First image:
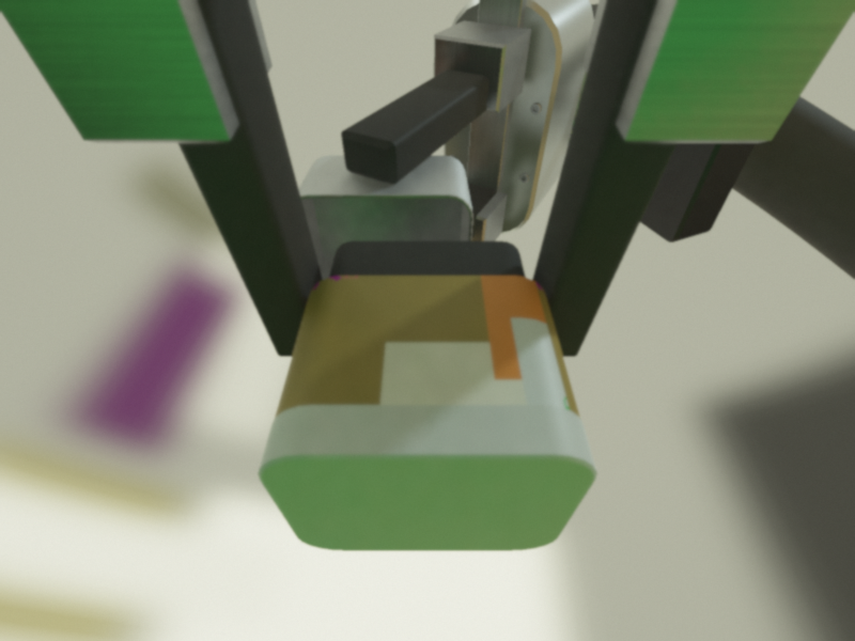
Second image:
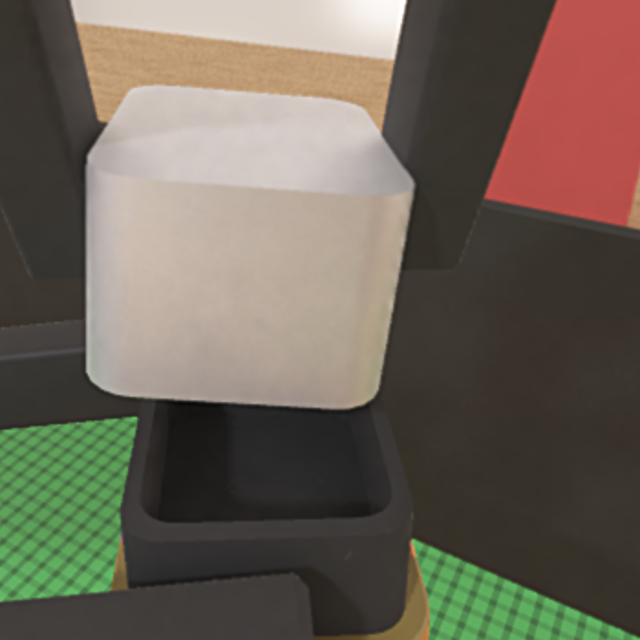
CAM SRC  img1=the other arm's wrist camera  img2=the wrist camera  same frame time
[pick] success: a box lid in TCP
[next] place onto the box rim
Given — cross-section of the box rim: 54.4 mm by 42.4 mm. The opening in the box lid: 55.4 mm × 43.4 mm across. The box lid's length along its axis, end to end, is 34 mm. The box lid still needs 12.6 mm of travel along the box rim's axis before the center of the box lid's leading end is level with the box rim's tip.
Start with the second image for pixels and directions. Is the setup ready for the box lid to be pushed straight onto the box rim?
No. Swing the box lid's rear end 6° left, pivoting on its leading end. Move the box lid 4.5 mm right and 14.6 mm closer to the camera. Then push it straight on.
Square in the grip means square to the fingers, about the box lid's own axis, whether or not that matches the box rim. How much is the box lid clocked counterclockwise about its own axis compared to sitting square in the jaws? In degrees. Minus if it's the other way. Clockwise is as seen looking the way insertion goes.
0
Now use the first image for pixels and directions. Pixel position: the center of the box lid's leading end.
(383, 260)
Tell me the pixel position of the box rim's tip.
(427, 296)
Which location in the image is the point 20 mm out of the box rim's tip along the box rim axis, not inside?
(427, 257)
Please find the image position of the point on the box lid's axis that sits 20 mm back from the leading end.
(387, 231)
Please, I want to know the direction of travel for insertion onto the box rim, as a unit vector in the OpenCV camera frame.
[0.00, 0.72, -0.70]
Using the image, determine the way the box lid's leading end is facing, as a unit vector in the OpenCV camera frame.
[0.00, 0.64, -0.77]
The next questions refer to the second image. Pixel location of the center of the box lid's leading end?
(234, 308)
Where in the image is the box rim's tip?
(262, 414)
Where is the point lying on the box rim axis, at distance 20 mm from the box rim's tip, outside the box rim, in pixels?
(260, 312)
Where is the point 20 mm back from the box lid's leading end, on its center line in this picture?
(243, 206)
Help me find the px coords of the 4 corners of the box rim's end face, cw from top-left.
(154, 335), (361, 329), (422, 533), (113, 543)
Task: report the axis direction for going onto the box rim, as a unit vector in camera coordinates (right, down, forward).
[0.02, 0.93, 0.38]
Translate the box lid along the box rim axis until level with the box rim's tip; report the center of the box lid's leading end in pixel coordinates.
(236, 367)
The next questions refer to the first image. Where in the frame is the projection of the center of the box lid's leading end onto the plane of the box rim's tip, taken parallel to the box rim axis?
(380, 285)
